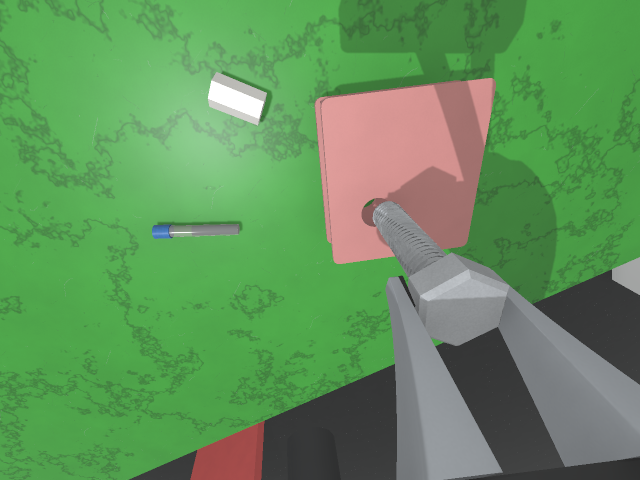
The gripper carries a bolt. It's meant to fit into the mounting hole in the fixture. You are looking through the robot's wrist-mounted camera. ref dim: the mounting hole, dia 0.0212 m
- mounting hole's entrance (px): x=376, y=212
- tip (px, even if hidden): x=386, y=214
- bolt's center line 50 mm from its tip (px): x=415, y=252
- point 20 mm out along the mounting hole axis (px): x=386, y=225
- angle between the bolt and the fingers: 18°
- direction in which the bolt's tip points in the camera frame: [-0.04, -0.44, 0.90]
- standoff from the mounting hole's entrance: 4 mm
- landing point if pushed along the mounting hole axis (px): x=384, y=212
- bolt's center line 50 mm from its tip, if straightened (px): x=420, y=253
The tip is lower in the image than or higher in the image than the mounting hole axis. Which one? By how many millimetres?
0 mm
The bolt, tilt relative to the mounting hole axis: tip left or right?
right
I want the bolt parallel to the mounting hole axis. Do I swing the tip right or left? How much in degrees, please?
left, 3°
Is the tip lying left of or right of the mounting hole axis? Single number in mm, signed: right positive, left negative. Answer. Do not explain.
+6
